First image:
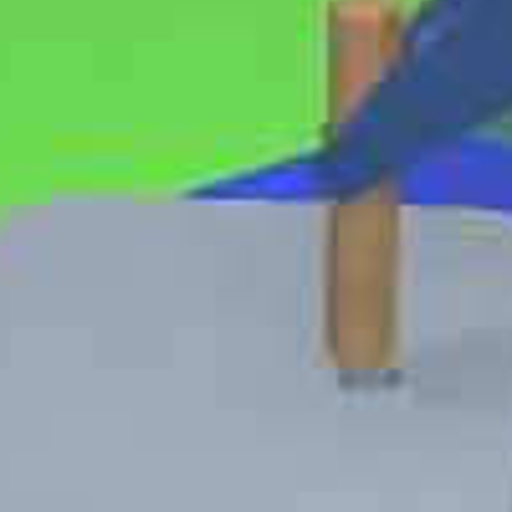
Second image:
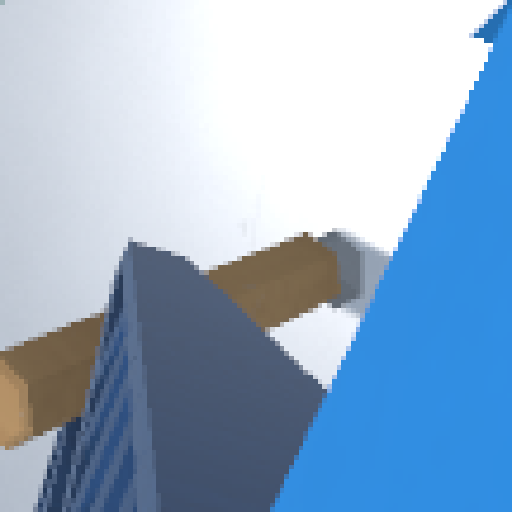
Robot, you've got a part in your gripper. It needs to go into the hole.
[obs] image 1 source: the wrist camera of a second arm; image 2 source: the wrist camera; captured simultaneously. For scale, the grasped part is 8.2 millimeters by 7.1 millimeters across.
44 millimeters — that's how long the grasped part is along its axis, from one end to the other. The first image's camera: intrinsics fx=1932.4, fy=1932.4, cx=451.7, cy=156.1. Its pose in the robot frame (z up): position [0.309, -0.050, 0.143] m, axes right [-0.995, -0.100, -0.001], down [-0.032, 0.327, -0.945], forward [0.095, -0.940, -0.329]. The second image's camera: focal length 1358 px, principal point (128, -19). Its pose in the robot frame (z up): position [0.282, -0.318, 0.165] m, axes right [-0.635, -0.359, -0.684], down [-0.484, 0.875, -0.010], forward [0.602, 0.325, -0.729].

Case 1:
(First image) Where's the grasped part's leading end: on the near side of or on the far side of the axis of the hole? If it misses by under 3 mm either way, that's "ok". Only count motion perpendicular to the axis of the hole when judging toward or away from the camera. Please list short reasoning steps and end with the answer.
The first image: leading end at (360, 355), hole at (367, 377)
The second image: leading end at (314, 269), hole at (334, 269)
Let g be the gap along the axis, d the offset away from the first image's camera, and s the offset to the right in the first image
s ≈ -0.7 mm
In the first image it looks 2.6 mm out along the axis: 0.9 g + 0.43 d = 2.6
In the second image it looks 2.0 mm out along the axis: 0.59 g - 0.52 d - 0.62 s = 2.0
Solving: g = 2.8 mm, d = 0.2 mm
Final answer: ok
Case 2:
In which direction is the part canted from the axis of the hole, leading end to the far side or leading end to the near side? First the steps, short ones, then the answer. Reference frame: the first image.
If it were straight, the part would be seen about 65° from end-on
It's seen about 59° from end-on
Its back end leans 65 - 59 = 6° to the near side, so its leading end points to the far side
Final answer: far side
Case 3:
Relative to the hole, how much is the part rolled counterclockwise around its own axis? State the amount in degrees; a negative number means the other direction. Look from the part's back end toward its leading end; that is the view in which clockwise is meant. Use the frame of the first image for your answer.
2
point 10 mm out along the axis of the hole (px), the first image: (365, 298)
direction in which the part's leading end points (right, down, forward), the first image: [-0.03, 0.90, 0.42]
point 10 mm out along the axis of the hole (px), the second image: (277, 284)
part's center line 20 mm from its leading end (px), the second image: (188, 322)
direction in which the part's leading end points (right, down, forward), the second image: [0.69, -0.10, 0.72]
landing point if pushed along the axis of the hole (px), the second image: (329, 265)
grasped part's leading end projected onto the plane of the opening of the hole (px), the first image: (361, 377)
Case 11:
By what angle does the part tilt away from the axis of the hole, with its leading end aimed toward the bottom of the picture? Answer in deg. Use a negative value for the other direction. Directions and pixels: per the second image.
-6
